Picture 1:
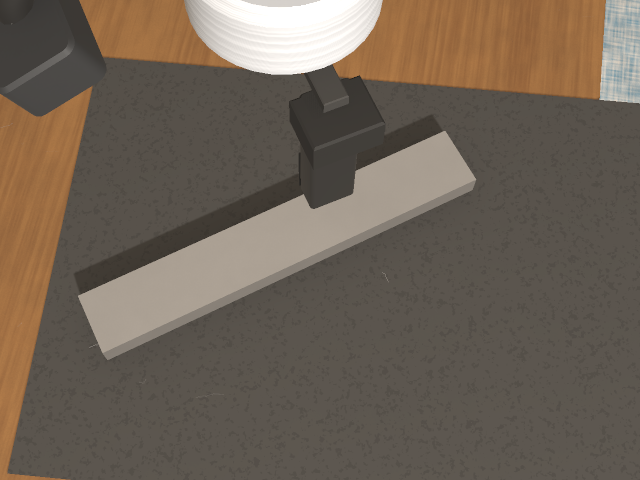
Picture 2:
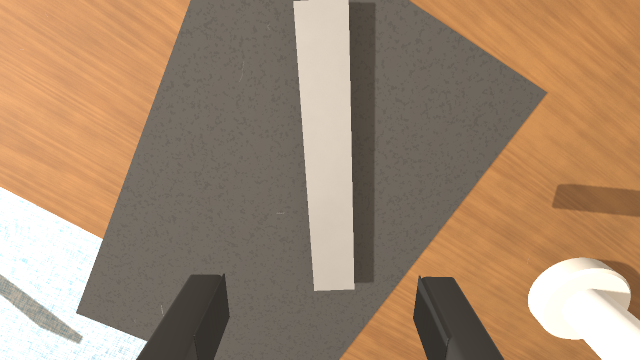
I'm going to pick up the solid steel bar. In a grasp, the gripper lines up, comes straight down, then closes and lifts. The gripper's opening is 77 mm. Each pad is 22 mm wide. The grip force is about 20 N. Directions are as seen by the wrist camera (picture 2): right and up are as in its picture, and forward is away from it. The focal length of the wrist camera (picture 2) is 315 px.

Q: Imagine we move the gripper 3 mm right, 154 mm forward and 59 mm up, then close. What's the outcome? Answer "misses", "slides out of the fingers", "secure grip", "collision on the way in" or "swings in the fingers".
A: secure grip

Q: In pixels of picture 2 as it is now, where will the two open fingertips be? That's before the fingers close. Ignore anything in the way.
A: (281, 166) and (367, 167)

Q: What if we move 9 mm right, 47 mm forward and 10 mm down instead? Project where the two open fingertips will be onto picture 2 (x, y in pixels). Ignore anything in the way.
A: (267, 281) and (405, 283)

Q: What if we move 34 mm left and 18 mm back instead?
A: (116, 314) and (335, 317)

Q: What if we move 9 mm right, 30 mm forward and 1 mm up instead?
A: (262, 271) and (415, 273)

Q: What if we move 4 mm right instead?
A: (237, 295) and (425, 297)
